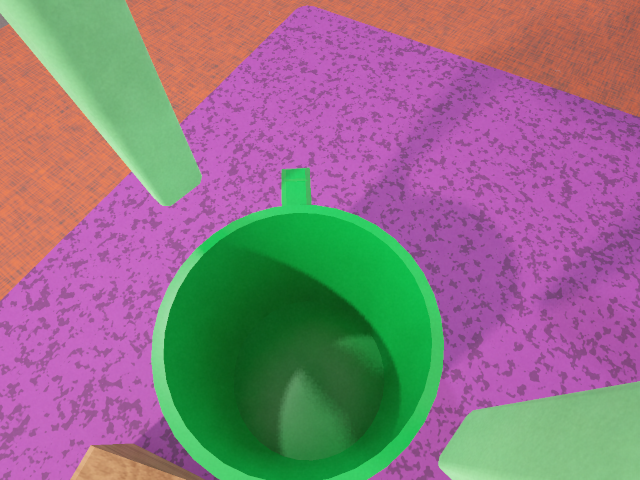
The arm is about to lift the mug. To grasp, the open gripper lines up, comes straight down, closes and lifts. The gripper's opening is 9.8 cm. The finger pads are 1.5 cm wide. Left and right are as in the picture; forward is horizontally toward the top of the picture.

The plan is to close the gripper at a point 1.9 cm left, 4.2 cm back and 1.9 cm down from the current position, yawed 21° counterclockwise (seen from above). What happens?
It slips out as the fingers close.
